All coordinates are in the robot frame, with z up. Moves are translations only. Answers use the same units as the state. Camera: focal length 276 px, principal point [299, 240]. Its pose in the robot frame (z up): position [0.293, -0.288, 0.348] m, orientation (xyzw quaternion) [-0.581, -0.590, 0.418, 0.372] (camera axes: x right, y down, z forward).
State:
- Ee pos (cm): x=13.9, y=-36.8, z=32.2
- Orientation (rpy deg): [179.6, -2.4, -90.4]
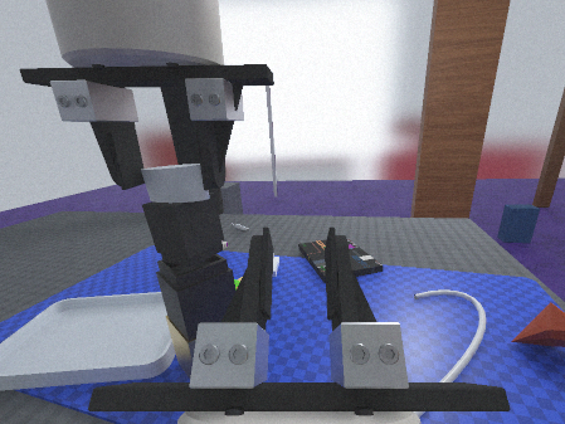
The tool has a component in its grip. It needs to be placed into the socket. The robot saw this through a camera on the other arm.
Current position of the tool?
x=13.9, y=-36.8, z=32.2
